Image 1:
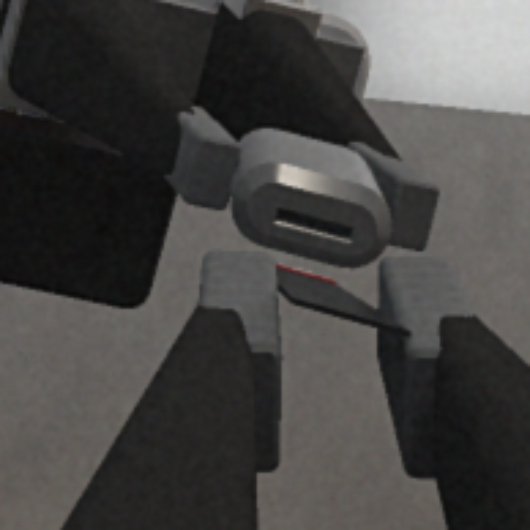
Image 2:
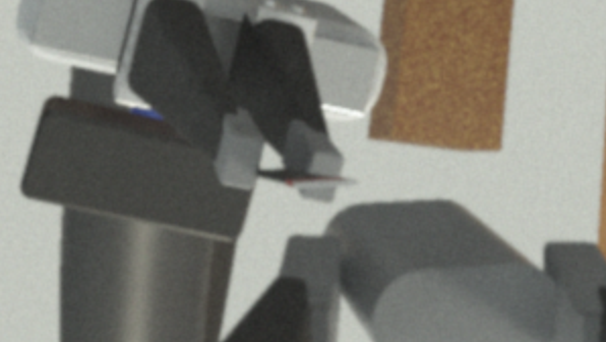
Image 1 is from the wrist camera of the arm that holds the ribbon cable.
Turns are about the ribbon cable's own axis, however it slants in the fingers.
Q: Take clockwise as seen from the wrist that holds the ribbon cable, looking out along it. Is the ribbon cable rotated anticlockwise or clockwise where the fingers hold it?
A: Clockwise
